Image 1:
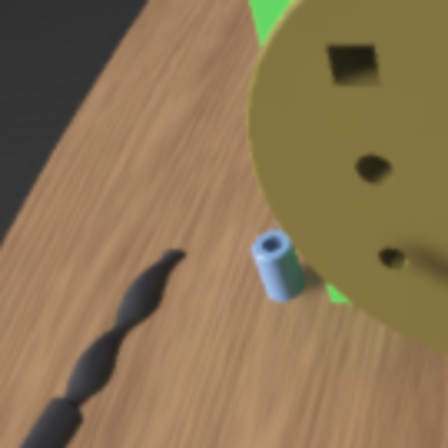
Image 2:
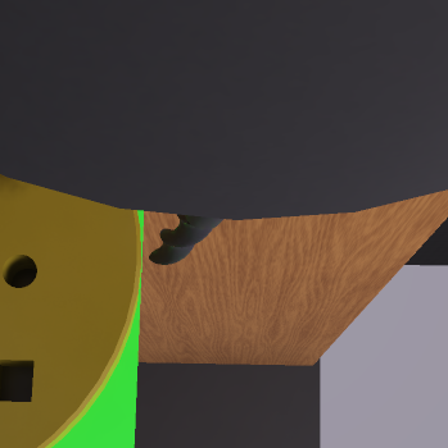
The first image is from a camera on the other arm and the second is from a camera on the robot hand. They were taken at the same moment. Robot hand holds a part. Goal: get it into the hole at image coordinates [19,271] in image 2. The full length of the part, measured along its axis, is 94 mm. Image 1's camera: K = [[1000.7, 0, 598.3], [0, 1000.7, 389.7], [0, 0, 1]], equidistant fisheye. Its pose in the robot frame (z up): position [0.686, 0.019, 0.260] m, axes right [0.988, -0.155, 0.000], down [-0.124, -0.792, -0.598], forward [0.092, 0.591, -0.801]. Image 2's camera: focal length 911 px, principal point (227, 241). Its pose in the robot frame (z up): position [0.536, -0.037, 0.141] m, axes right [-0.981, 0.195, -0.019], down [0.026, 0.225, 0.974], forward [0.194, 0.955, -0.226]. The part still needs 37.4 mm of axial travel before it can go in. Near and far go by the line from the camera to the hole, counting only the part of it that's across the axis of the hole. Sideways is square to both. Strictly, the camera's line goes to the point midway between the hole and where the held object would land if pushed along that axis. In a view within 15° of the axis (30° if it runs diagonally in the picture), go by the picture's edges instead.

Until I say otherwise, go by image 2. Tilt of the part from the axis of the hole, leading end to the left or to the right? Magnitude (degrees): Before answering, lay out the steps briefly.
Leading end at (164, 253)
30 mm back along its center line: (185, 230)
If it were straight, that would be at (169, 228)
The difference has a component of 16.2 px to the right
At about 3.97 px/mm, that's 16.2 / 3.97 = 4.1 mm
Its tail end leans asin(4.1 / 30) = 8° that way, so its leading end points to the left
Final answer: left, 8°
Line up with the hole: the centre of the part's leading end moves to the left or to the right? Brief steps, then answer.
Leading end at (164, 253), hole at (19, 271)
Gap along the axis ≈ 37.4 mm
Pushed straight in, it lands at (160, 277)
Its miss has a component of 141.0 px to the right
Scale that way ≈ 3.15 px/mm
Offset = 141.0 / 3.15 = 44.8 mm
Final answer: left
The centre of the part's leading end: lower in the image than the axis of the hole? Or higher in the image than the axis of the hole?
lower
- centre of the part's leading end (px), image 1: (174, 254)
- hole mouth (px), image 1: (374, 170)
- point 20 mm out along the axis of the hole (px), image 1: (352, 220)
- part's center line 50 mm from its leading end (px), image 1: (72, 402)
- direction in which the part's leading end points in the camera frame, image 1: [0.28, -0.76, 0.58]
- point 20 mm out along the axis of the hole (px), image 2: (11, 258)
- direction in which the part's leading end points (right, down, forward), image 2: [-0.24, 0.21, 0.95]
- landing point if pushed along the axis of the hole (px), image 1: (227, 160)
